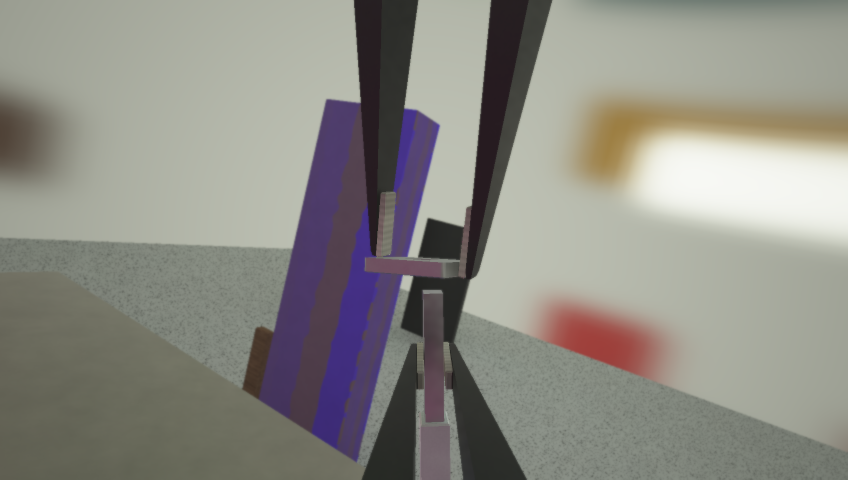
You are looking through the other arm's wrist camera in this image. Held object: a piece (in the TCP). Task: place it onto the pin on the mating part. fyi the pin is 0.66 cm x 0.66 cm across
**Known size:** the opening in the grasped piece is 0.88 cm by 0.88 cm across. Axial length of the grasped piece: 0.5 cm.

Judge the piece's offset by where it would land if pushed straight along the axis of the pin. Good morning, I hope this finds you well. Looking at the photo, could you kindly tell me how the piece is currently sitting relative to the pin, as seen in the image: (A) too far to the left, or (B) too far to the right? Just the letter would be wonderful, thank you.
A
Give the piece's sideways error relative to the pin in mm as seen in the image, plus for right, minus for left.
-3.4 mm
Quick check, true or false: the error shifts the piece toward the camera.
True
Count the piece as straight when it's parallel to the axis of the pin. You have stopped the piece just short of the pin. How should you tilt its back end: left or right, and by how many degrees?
Left, 3°
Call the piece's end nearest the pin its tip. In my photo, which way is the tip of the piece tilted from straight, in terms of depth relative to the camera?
Toward the camera
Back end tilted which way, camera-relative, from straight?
Away from the camera.
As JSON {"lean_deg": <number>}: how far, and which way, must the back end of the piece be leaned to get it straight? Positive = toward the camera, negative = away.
{"lean_deg": 5}
